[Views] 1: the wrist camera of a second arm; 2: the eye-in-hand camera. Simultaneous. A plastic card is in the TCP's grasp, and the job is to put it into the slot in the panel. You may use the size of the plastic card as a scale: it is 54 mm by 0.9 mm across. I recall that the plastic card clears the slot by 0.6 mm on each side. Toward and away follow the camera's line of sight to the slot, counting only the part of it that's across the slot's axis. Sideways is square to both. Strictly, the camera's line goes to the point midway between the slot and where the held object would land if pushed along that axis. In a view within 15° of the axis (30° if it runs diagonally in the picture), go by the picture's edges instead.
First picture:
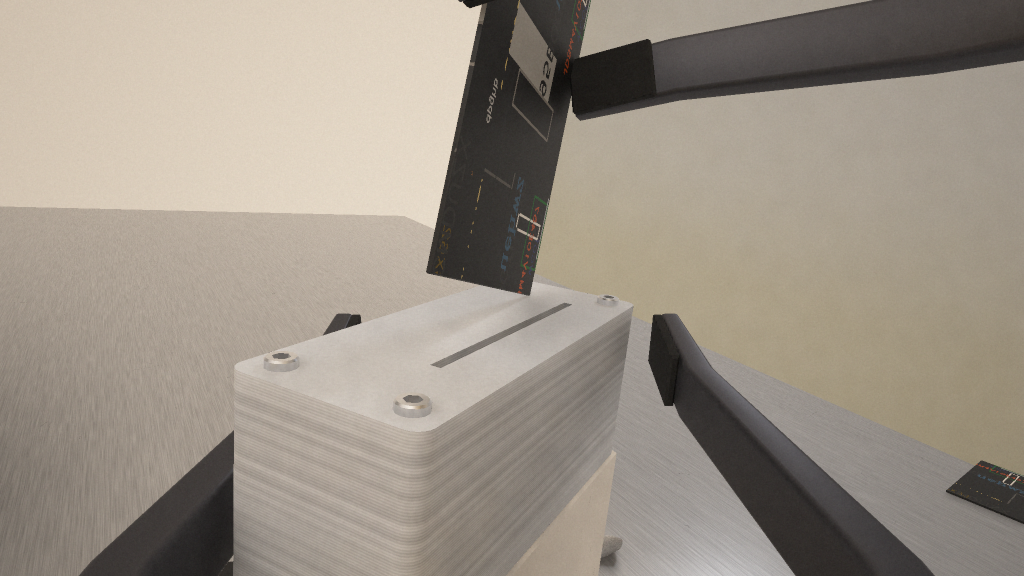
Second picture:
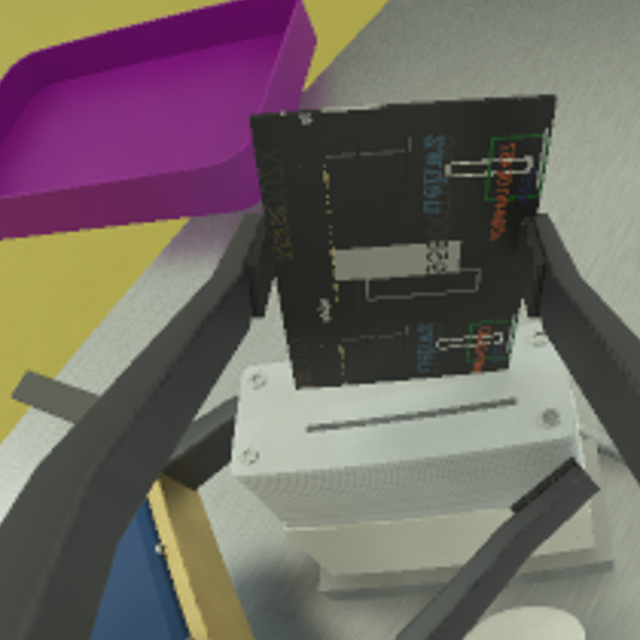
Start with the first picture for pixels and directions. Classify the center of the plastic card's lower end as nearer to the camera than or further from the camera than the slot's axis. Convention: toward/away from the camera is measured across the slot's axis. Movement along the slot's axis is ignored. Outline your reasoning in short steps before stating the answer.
The first picture: tip at (487, 286), slot at (514, 329)
The second picture: tip at (402, 379), slot at (408, 416)
Let g be the gap along the axis, d the offset away from the first picture's camera, and s the offset to the right in the first picture
s ≈ -6.0 mm
In the first picture it looks 7.8 mm out along the axis: 0.96 g + 0.29 d + 0.01 s = 7.8
In the second picture it looks 3.1 mm across the axis (right is positive): 1.0 d + 0.06 s = 3.1
Solving: g = 7.1 mm, d = 3.5 mm
So: further
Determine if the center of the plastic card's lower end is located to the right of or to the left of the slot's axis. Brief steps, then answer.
Tip at (487, 286), slot at (514, 329)
Gap along the axis ≈ 7.1 mm
Pushed straight in, it lands at (484, 321)
Its miss has a component of 30.2 px to the left
Scale that way ≈ 5.05 px/mm
Offset = 30.2 / 5.05 = 6.0 mm
So: left
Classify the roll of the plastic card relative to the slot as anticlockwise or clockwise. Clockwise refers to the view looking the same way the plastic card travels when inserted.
anticlockwise
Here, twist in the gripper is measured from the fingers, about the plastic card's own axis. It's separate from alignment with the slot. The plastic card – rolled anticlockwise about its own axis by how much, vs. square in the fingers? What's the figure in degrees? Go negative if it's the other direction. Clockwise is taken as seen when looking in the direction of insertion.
6
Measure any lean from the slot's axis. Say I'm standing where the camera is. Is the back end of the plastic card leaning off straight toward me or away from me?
Away
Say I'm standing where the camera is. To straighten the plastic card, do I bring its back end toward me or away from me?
Toward
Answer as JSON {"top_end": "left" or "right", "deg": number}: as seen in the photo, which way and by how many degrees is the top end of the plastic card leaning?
{"top_end": "right", "deg": 6}
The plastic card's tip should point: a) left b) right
b
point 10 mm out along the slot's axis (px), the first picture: (519, 279)
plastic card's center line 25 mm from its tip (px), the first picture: (513, 163)
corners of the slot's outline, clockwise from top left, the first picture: (430, 364), (563, 302), (571, 304), (441, 367)
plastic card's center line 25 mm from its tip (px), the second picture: (403, 320)
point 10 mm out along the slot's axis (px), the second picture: (398, 397)
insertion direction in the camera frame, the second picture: [0.26, 0.70, 0.67]
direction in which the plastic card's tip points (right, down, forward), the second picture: [0.00, 0.73, 0.68]
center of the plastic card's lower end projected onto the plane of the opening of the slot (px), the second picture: (409, 393)
